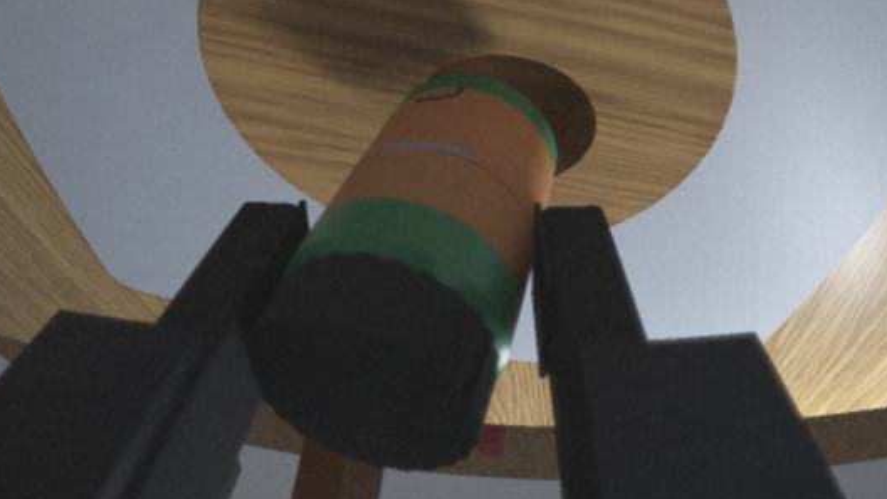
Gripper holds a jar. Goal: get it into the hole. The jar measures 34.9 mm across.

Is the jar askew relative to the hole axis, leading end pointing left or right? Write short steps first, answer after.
Leading end at (473, 146)
50 mm back along its center line: (394, 320)
If it were straight, that would be at (441, 374)
The difference has a component of 49.0 px left
At about 6.51 px/mm, that's 49.0 / 6.51 = 7.5 mm
Its rear end leans asin(7.5 / 50) = 9° that way, so its leading end points right
Final answer: Right
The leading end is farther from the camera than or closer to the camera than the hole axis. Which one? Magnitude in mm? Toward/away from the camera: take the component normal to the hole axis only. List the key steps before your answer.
Leading end at (473, 146), hole at (503, 126)
Gap along the axis ≈ 7.9 mm
Pushed straight in, it lands at (477, 118)
Its miss has a component of 4.0 px closer to the camera
Scale that way ≈ 3.21 px/mm
Offset = 4.0 / 3.21 = 1.2 mm
Final answer: Closer, 1.2 mm
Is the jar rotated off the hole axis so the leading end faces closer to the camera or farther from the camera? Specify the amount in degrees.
Farther, 16°
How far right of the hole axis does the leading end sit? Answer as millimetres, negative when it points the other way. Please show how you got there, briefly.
Leading end at (473, 146), hole at (503, 126)
Gap along the axis ≈ 7.9 mm
Pushed straight in, it lands at (477, 118)
Its miss has a component of 26.3 px left
Scale that way ≈ 4.65 px/mm
Offset = 26.3 / 4.65 = 5.7 mm
Final answer: -5.7
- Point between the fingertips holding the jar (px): (420, 249)
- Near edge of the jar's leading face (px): (484, 80)
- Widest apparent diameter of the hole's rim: 184 px
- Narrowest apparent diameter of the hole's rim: 128 px
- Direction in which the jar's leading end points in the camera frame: [0.21, -0.46, 0.86]
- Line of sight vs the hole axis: 47°
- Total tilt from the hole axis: 18°
